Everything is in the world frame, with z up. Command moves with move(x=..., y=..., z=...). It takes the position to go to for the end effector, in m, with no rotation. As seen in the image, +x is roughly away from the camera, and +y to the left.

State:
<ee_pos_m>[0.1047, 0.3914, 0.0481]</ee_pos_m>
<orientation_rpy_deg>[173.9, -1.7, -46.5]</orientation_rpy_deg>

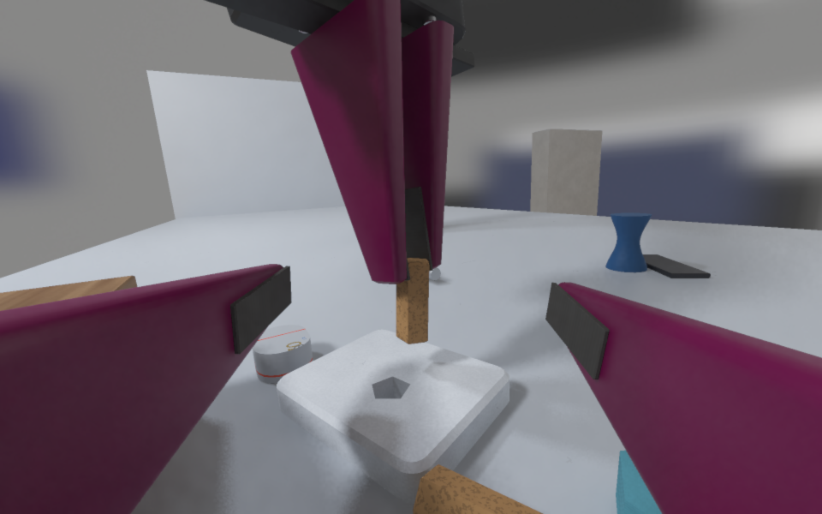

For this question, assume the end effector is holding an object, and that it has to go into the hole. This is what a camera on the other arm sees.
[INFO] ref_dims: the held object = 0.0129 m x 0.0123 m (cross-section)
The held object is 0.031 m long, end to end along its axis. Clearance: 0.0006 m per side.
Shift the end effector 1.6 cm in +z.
move(x=0.1047, y=0.3914, z=0.0641)
